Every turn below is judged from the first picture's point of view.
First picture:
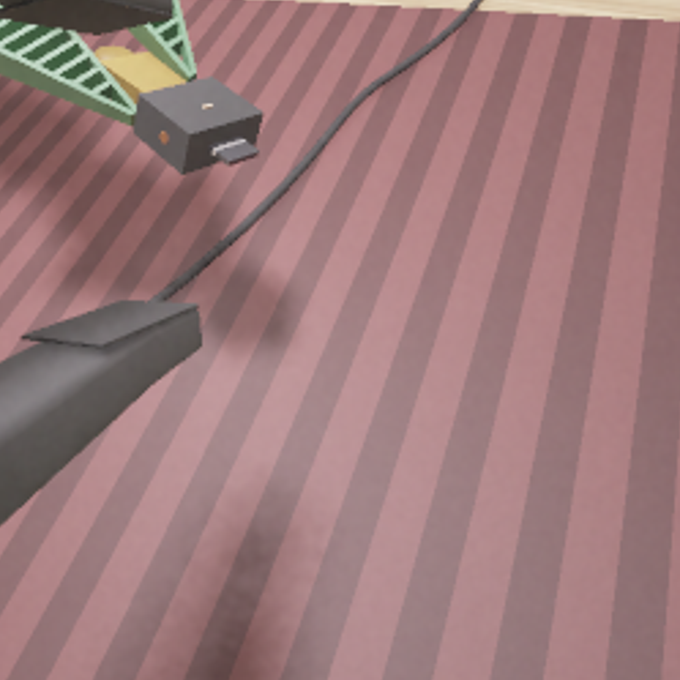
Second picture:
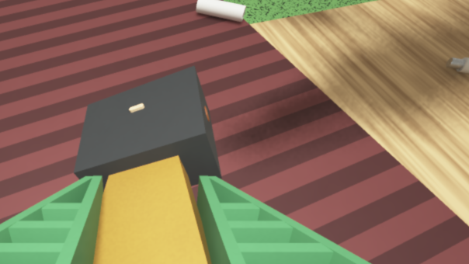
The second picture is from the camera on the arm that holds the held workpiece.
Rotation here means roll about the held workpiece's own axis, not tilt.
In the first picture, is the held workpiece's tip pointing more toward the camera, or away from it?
Toward
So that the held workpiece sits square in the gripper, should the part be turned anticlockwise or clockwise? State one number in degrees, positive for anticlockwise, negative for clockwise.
22
